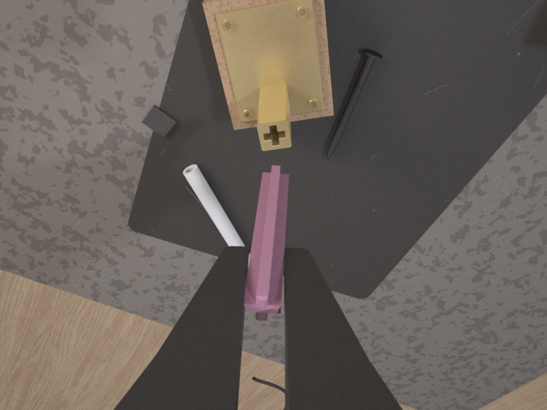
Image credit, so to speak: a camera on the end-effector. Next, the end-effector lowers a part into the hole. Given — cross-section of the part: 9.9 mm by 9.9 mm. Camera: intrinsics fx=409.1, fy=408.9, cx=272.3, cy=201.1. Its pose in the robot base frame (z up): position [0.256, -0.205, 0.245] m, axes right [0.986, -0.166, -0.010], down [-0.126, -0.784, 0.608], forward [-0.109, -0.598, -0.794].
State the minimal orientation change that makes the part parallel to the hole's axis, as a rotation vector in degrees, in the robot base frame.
[0, 3, 0]
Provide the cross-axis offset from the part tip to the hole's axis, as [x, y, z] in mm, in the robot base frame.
[-1.5, -3.9, 0.0]
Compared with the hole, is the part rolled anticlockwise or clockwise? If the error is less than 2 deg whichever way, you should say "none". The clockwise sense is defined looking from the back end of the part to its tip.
clockwise
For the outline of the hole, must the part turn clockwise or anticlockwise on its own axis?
anticlockwise
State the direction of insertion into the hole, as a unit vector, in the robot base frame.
[0.00, 0.00, -1.00]
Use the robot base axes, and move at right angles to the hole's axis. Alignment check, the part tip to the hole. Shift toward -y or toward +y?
-y
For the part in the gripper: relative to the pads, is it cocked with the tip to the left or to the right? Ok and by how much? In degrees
3 deg right
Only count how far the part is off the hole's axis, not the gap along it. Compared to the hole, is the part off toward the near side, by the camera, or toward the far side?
Toward the near side, 4 mm.
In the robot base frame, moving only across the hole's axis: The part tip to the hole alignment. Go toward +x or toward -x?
-x
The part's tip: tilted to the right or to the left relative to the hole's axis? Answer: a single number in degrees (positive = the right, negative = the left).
+3
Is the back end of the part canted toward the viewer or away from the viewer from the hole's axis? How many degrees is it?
1 deg away
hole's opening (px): (274, 135)
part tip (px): (275, 175)
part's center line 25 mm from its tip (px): (271, 218)
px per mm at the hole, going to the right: 2.2
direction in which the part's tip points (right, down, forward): [0.07, -0.61, 0.79]
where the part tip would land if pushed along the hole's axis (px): (276, 127)
